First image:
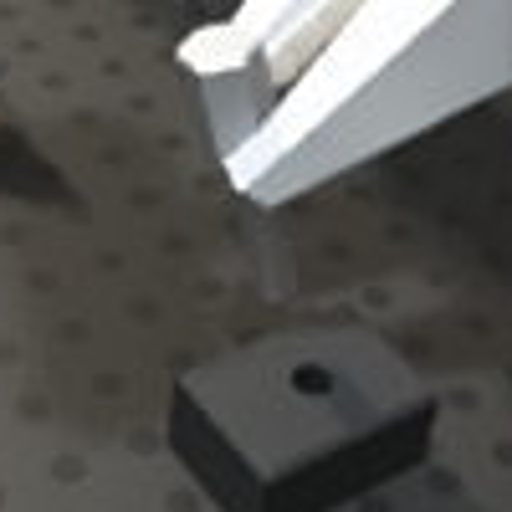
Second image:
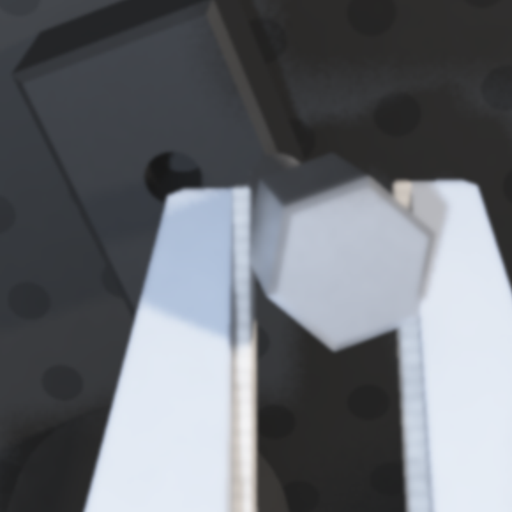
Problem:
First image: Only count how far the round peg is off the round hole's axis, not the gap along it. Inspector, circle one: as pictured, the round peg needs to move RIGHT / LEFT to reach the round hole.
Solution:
Right
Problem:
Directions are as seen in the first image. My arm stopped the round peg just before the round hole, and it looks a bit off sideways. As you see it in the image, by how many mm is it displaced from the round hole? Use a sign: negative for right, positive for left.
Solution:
+6.7 mm
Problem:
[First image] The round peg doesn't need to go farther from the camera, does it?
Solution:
No, it doesn't.
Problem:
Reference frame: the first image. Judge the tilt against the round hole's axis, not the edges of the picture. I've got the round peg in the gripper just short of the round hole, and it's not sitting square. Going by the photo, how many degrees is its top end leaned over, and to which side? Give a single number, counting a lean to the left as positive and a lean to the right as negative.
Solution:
19°
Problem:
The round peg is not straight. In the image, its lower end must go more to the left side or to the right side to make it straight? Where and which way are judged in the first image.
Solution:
left
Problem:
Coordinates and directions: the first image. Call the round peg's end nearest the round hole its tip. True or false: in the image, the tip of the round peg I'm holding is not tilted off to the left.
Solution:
True
